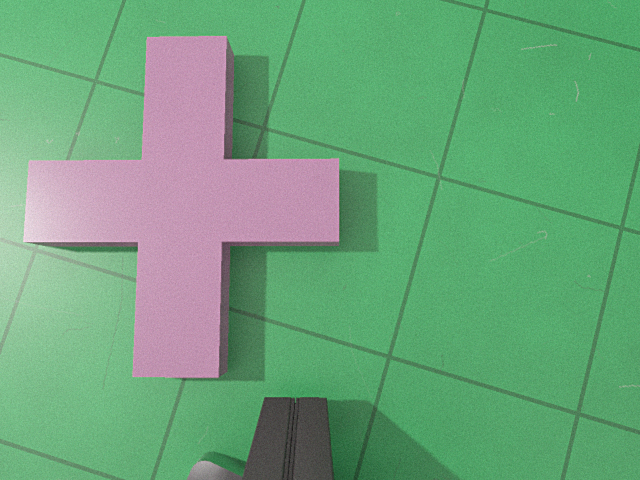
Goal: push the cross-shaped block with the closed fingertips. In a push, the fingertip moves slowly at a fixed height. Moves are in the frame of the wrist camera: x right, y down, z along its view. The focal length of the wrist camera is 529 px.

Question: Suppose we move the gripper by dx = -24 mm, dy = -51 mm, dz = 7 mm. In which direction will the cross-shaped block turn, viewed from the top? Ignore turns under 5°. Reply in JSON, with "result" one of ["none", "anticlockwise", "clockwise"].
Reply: {"result": "none"}
